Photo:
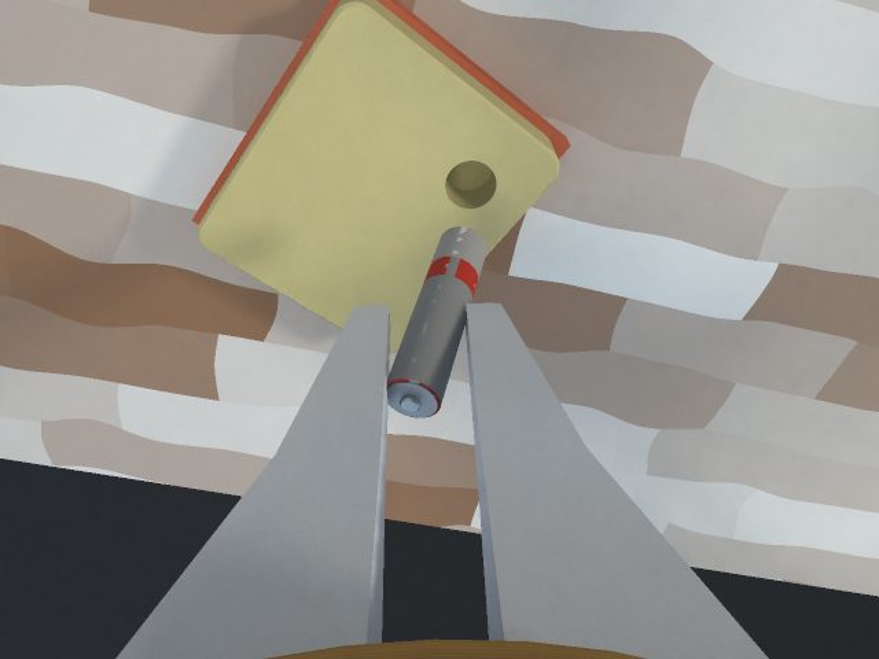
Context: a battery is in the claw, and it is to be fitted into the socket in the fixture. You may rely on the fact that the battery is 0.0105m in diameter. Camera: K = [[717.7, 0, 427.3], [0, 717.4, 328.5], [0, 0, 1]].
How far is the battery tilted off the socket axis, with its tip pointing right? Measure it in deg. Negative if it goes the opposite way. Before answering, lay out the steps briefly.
Tip at (463,245)
30 mm back along its center line: (430,343)
If it were straight, that would be at (473,321)
The difference has a component of 46.2 px left
At about 5.4 px/mm, that's 46.2 / 5.4 = 8.6 mm
Its back end leans asin(8.6 / 30) = 17° that way, so its tip points right
Answer: +17

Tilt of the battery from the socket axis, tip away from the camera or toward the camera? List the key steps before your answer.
Tip at (463,245)
30 mm back along its center line: (430,343)
If it were straight, that would be at (473,321)
The difference has a component of 20.7 px away from the camera
At about 4.46 px/mm, that's 20.7 / 4.46 = 4.6 mm
Its back end leans asin(4.6 / 30) = 9° that way, so its tip points toward the camera
Answer: toward

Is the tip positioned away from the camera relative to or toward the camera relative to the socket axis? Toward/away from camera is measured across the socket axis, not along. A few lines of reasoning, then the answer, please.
Tip at (463,245), socket at (470,185)
Gap along the axis ≈ 35.4 mm
Pushed straight in, it lands at (455,181)
Its miss has a component of 6.4 px toward the camera
Scale that way ≈ 3.64 px/mm
Offset = 6.4 / 3.64 = 1.8 mm
Answer: toward
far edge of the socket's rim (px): (474,208)
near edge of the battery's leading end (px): (459,226)
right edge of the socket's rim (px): (496,181)
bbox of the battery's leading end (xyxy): [441, 226, 486, 263]
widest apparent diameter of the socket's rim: 51 px
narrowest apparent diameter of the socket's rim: 48 px
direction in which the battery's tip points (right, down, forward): [0.24, -0.70, 0.67]
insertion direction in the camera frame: [-0.02, -0.56, 0.83]
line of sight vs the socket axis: 23°
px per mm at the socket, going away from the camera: 3.6
